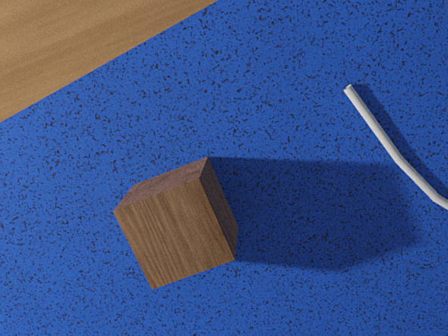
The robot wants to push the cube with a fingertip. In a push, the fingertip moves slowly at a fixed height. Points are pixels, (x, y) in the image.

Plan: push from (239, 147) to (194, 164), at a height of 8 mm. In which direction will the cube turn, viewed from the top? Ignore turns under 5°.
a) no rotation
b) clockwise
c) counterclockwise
c
